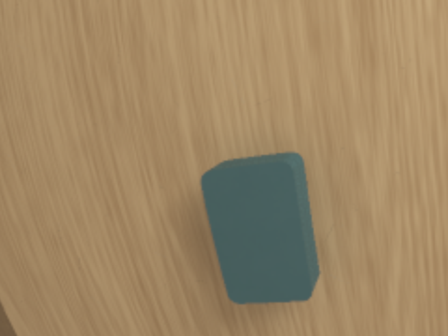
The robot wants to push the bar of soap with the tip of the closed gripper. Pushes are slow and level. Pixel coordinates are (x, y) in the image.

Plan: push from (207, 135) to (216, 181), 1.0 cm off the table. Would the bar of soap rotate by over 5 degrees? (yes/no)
yes
